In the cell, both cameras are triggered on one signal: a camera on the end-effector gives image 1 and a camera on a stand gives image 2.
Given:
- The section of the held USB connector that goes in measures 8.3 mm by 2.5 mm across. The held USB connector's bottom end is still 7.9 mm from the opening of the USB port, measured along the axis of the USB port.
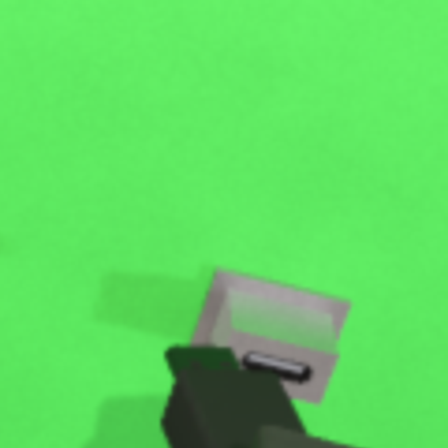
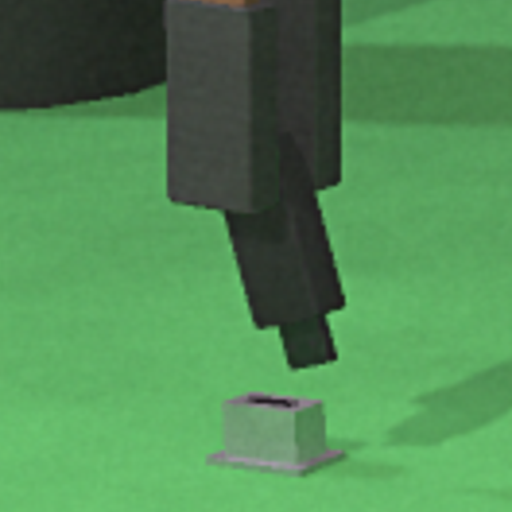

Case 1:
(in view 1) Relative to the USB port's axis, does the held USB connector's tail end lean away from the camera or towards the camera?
away
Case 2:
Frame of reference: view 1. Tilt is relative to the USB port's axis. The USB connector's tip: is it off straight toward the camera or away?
Toward, by 6.3°.
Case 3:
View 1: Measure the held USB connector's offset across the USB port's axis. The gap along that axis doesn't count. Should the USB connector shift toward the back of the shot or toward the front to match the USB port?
Toward the back
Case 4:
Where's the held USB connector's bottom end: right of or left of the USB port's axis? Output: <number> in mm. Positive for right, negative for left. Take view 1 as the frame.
-8.6
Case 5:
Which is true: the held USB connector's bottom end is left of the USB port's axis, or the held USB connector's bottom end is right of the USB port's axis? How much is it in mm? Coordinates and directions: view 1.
8.6 mm left
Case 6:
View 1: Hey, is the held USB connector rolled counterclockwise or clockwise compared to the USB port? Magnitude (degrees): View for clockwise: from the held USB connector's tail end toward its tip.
1.5° counterclockwise
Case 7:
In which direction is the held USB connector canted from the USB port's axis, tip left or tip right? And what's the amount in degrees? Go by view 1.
14.0° left
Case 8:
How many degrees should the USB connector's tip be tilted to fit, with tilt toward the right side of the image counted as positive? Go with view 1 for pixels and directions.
14.0°
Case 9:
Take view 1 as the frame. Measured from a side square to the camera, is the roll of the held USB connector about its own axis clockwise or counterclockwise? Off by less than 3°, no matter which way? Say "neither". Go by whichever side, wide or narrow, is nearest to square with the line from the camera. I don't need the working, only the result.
clockwise
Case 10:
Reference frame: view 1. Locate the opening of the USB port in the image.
(276, 367)
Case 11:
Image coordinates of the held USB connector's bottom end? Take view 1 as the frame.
(198, 353)
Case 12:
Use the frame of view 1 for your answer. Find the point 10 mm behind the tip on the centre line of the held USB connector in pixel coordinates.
(227, 417)
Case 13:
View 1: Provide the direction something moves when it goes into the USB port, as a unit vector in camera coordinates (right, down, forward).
[0.00, -0.31, 0.95]
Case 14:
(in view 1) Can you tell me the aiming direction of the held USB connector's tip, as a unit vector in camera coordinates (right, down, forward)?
[-0.25, -0.37, 0.90]
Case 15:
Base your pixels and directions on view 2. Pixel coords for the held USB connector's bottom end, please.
(314, 365)
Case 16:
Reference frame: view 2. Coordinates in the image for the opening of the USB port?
(272, 401)
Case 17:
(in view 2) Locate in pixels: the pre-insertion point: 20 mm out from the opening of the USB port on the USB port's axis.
(265, 269)
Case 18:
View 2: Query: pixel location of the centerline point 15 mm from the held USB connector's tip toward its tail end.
(286, 265)
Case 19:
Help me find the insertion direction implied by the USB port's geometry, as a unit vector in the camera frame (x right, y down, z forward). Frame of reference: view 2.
[0.00, 0.97, 0.22]
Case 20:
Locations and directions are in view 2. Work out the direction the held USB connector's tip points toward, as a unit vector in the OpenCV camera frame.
[0.24, 0.97, 0.11]
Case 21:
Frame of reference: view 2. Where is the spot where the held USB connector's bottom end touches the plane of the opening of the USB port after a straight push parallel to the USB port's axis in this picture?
(316, 418)
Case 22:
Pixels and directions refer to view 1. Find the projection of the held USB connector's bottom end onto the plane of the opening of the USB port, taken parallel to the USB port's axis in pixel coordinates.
(195, 310)
